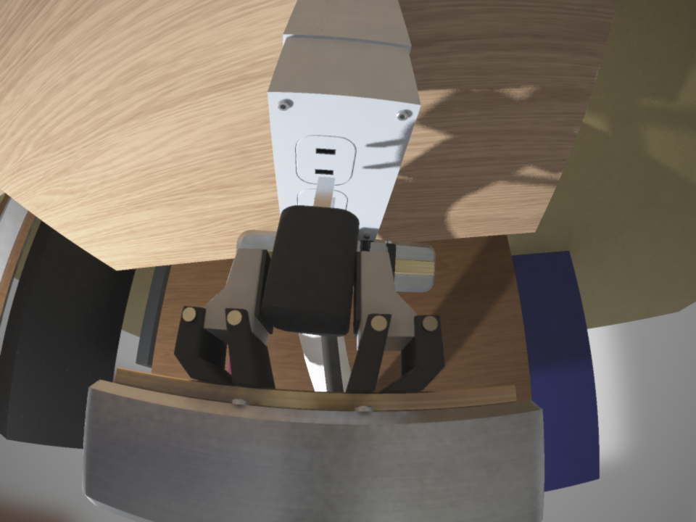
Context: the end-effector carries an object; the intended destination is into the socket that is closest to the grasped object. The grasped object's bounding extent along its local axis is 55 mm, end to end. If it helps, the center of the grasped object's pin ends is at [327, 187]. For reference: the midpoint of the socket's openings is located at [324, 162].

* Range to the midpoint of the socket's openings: 14.2 cm
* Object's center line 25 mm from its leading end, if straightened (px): [324, 242]
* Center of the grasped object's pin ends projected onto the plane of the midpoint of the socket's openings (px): [329, 164]

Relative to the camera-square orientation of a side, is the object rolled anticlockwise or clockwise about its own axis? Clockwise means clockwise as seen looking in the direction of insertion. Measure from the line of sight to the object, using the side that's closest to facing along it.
Anticlockwise

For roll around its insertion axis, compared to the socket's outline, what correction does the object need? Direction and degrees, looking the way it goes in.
Clockwise 4°

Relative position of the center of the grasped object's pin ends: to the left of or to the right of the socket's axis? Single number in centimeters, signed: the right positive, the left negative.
0.2

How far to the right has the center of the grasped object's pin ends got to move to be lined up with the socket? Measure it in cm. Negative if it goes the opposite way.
-0.2

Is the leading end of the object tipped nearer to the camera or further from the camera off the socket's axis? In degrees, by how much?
1° nearer

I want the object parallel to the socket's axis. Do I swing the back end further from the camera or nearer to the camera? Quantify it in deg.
1° nearer

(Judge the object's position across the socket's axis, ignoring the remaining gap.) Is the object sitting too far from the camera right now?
Yes

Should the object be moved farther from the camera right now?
No

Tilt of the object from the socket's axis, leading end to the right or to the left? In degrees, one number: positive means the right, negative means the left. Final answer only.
4
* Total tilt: 5°
